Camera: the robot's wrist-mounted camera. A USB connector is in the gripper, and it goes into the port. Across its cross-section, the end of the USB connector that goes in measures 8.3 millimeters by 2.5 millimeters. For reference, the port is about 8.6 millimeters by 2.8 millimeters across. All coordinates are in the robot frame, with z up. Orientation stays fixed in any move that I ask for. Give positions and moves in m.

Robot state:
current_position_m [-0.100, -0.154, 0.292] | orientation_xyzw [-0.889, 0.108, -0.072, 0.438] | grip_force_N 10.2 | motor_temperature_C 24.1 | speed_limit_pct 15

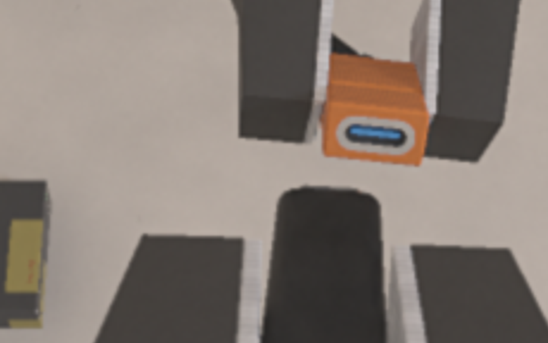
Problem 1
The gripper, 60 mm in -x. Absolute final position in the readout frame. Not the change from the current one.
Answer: [-0.160, -0.154, 0.292]
